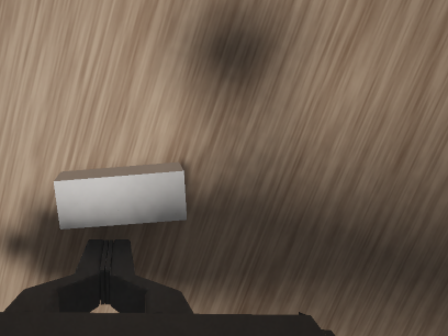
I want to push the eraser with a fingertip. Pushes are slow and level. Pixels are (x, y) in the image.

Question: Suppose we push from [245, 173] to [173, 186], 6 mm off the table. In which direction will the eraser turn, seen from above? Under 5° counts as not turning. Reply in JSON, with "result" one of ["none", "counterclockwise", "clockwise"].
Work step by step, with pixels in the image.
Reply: In the image, it goes mostly left.
The center of mass is at [121, 194].
The push's line passes through the center of mass.
Pushing left, through the center of mass, slides it with almost no turn.
Answer: {"result": "none"}
